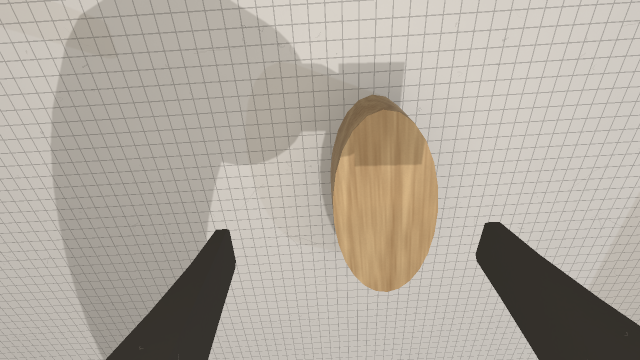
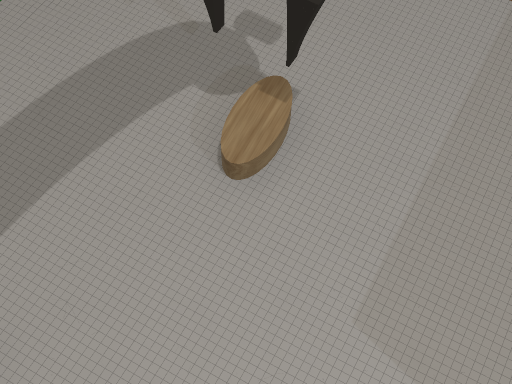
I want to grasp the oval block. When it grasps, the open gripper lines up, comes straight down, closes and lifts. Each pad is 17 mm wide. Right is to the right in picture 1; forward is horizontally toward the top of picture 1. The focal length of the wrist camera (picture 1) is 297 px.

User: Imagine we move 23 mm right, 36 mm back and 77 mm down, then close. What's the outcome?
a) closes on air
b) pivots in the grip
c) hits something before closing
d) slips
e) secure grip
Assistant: e
